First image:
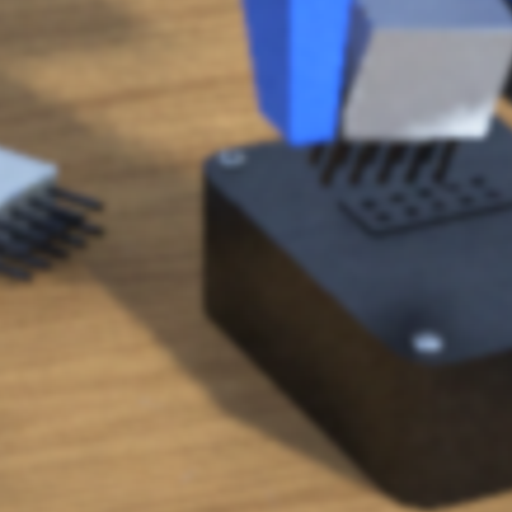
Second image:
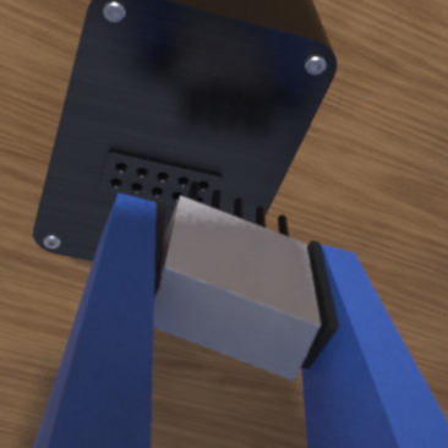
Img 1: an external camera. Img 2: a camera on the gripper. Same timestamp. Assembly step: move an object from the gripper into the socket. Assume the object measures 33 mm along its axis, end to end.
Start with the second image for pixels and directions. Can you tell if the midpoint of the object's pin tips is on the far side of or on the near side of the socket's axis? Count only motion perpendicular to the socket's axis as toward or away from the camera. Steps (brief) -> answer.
The second image: leading end at (234, 211), socket at (159, 184)
The first image: leading end at (375, 172), socket at (431, 198)
Let g be the gap along the axis, d the offset away from the second image's camera, and s the offset to the right in the second image
s ≈ 17.1 mm
In the second image it looks 4.6 mm out along the axis: 0.71 g + 0.71 d - 0.06 s = 4.6
In the first image it looks -9.0 mm across the axis (right is positive): -0.71 d - 0.7 s = -9.0
Solving: g = 12.1 mm, d = -4.2 mm
Final answer: Near side
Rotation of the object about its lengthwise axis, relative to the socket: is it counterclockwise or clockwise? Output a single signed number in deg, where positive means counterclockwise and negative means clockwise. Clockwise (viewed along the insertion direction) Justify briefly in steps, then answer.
Across its leading end, its midline runs from (186, 193) to (281, 230)
Matched to the socket, that would run from (186, 195) to (282, 228)
So it's rolled about 3° clockwise
Final answer: -3
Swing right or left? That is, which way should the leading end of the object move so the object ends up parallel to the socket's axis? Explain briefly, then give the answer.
Leading end at (234, 211)
30 mm back along its center line: (230, 310)
If it were straight, that would be at (244, 351)
The difference has a component of 15.1 px left
At about 5.96 px/mm, that's 15.1 / 5.96 = 2.5 mm
Its tail end leans asin(2.5 / 30) = 5° that way, so its leading end points right
Final answer: Left
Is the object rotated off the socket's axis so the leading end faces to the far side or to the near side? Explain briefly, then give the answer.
If it were straight, the object would be seen about 47° from end-on
It's seen about 31° from end-on
Its tail end leans 47 - 31 = 16° to the near side, so its leading end points to the far side
Final answer: Far side
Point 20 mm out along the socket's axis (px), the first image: (435, 89)
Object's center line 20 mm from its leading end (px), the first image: (411, 73)
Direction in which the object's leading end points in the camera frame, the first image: [-0.35, 0.75, 0.55]
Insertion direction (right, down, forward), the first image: [-0.08, 0.87, 0.48]
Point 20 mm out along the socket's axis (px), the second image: (153, 256)
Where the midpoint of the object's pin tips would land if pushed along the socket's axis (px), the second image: (231, 171)
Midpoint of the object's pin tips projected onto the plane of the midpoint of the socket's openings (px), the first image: (373, 238)
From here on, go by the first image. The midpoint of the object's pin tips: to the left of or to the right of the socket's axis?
Left
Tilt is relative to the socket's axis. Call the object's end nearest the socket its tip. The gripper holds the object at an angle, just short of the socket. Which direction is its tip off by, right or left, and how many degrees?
Left, 15 degrees
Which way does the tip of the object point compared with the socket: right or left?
Left
